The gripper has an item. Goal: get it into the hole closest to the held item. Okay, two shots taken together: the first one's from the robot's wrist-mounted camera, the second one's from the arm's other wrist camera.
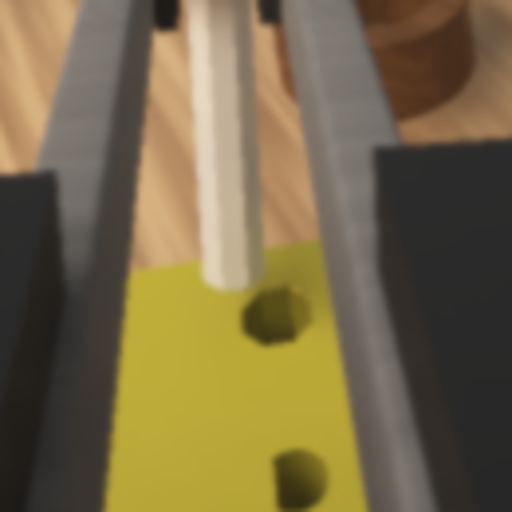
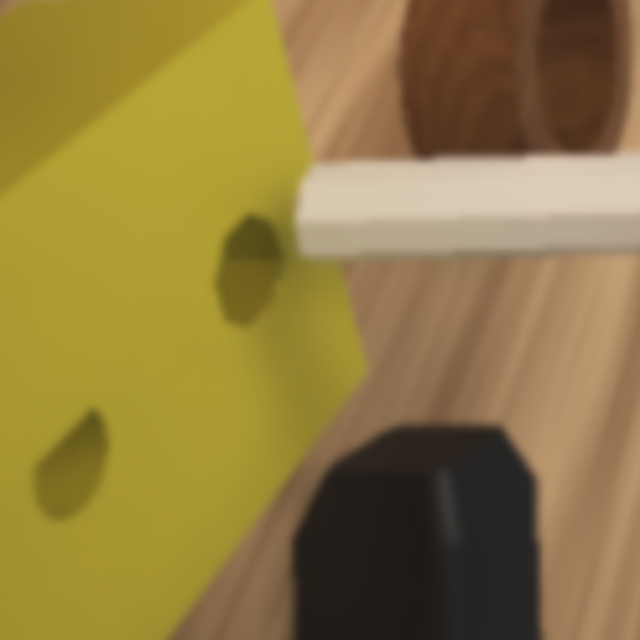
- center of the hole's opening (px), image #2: [250, 271]
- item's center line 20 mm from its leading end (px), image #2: [570, 205]
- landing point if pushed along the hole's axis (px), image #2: [250, 214]
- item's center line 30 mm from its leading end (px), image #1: [220, 18]

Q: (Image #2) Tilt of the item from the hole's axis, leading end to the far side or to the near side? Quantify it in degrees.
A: near side, 12°

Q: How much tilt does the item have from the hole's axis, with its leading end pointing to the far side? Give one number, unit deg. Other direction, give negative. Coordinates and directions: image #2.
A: -12
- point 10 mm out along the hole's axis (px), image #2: [367, 270]
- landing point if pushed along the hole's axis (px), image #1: [241, 309]
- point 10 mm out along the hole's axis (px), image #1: [264, 244]
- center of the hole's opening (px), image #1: [276, 315]
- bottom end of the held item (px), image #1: [234, 273]
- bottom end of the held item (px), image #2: [310, 213]

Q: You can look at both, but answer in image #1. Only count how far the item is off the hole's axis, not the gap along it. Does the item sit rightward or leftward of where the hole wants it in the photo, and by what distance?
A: Leftward, 3.8 mm

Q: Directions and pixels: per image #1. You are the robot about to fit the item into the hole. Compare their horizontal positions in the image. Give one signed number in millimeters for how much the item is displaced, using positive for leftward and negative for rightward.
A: +3.8 mm

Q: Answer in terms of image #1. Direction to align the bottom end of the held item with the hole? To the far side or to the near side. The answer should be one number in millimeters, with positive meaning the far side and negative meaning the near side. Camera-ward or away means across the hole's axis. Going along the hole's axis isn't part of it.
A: -2.0

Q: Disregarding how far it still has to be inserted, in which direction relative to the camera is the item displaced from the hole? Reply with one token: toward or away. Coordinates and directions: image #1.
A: away
